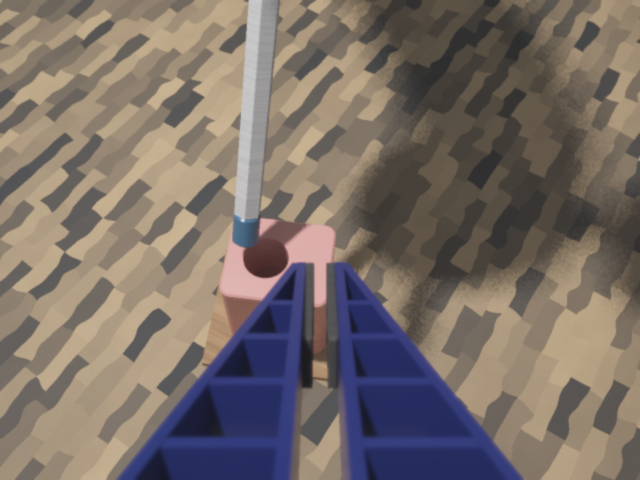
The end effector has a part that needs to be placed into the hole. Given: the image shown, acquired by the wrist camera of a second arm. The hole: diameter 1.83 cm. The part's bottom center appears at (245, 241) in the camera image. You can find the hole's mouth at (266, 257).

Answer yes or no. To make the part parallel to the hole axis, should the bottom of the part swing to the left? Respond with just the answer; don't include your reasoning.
no

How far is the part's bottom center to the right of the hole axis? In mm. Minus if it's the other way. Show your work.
Bottom at (245, 241), hole at (266, 257)
Gap along the axis ≈ 10.4 mm
Pushed straight in, it lands at (247, 254)
Its miss has a component of 18.4 px to the left
Scale that way ≈ 2.51 px/mm
Offset = 18.4 / 2.51 = 7.3 mm
So: -7.3

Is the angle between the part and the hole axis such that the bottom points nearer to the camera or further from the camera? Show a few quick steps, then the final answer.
Bottom at (245, 241)
50 mm back along its center line: (254, 121)
If it were straight, that would be at (233, 164)
The difference has a component of 50.9 px further from the camera
At about 2.38 px/mm, that's 50.9 / 2.38 = 21.4 mm
Its upper end leans asin(21.4 / 50) = 25° that way, so its bottom points nearer to the camera
So: nearer

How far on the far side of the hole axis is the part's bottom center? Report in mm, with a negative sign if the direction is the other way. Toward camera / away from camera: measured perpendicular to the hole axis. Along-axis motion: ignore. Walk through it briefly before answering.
Bottom at (245, 241), hole at (266, 257)
Gap along the axis ≈ 10.4 mm
Pushed straight in, it lands at (247, 254)
Its miss has a component of 5.6 px further from the camera
Scale that way ≈ 2.19 px/mm
Offset = 5.6 / 2.19 = 2.6 mm
So: 2.6
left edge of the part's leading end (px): (234, 241)
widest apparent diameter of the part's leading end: 22 px
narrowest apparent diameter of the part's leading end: 12 px
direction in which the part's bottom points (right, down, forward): [-0.13, 0.83, 0.55]
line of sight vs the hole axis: 29 deg
